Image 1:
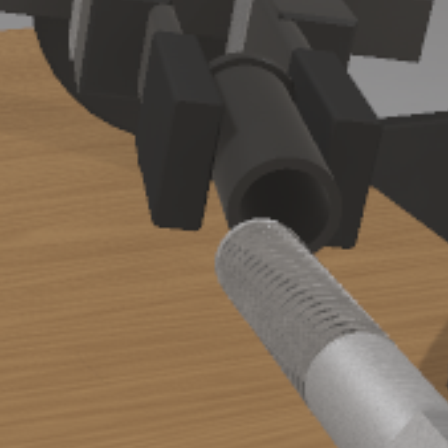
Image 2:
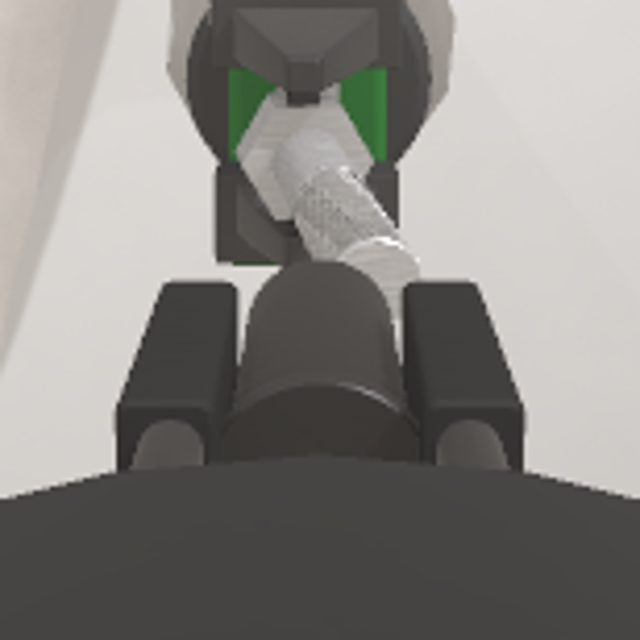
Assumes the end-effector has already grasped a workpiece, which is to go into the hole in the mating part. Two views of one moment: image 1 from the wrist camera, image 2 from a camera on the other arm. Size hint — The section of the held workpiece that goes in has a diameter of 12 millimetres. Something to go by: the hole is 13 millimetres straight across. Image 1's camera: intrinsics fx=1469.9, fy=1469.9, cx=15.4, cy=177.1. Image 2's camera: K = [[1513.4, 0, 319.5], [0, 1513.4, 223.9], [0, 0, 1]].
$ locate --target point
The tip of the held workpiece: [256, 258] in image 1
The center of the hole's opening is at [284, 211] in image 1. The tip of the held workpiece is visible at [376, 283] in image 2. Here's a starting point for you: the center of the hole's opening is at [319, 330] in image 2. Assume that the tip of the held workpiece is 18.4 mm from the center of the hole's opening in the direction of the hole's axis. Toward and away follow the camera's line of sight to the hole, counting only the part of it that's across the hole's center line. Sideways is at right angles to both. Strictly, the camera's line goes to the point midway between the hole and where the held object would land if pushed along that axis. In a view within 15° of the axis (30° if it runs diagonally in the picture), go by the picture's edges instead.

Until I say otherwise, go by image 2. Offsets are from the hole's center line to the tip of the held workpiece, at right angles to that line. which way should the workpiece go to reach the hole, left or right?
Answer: left
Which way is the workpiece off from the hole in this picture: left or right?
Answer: right
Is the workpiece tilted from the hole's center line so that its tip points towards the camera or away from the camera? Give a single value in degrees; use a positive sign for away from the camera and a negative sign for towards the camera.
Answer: 4
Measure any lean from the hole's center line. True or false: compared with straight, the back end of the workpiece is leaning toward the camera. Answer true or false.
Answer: true
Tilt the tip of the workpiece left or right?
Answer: Left
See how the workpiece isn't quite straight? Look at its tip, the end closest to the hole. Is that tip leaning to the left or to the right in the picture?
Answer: Right
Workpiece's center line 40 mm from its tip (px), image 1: [373, 402]
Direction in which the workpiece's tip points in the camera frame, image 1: [-0.16, -0.33, 0.93]
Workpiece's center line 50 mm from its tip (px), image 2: [316, 178]
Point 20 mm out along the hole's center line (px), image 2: [319, 282]
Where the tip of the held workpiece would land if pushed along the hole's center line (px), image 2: [382, 327]
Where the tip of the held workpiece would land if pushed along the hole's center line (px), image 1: [236, 203]
